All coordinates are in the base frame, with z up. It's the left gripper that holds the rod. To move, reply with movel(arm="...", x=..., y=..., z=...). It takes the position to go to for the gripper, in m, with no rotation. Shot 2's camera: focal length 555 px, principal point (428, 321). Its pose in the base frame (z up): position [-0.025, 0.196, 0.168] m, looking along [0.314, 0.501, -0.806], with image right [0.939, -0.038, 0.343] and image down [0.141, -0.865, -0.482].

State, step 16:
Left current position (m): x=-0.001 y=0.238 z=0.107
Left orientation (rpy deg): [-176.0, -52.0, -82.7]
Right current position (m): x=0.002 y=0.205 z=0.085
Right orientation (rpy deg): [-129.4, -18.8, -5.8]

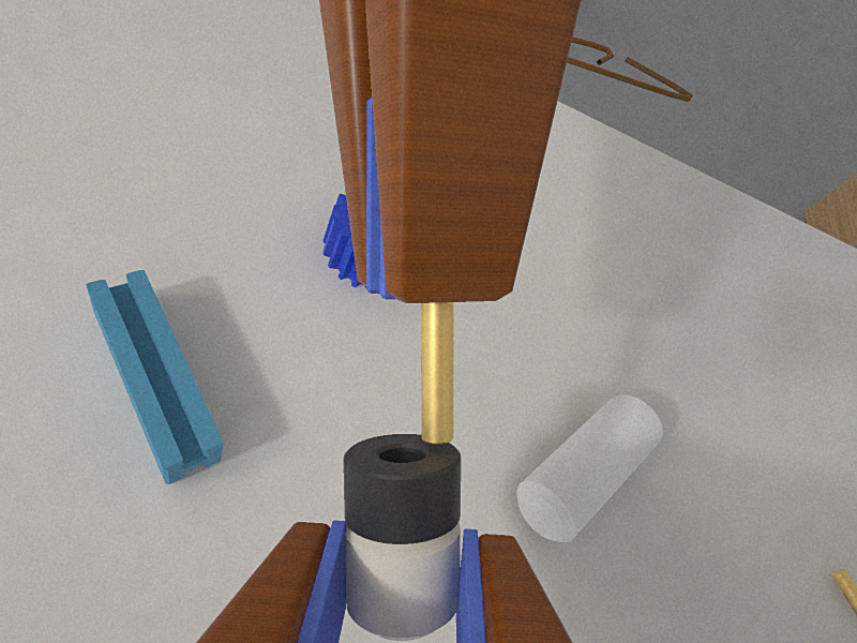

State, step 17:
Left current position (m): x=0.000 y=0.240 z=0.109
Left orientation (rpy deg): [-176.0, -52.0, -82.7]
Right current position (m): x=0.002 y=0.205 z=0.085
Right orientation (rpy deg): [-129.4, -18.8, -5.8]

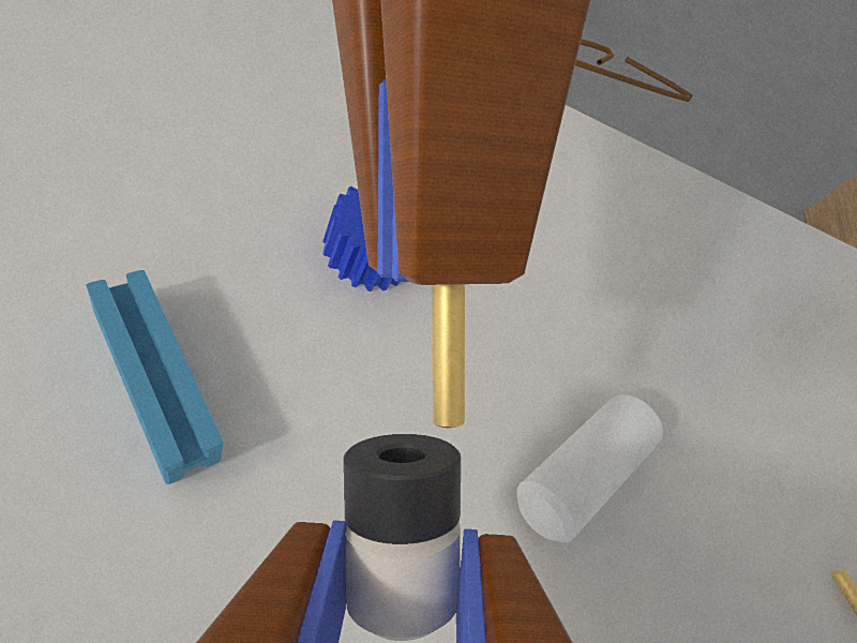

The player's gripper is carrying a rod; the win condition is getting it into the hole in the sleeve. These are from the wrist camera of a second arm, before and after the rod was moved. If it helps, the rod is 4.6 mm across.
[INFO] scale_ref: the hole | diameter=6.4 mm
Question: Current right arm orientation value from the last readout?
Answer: [-129.4, -18.8, -5.8]
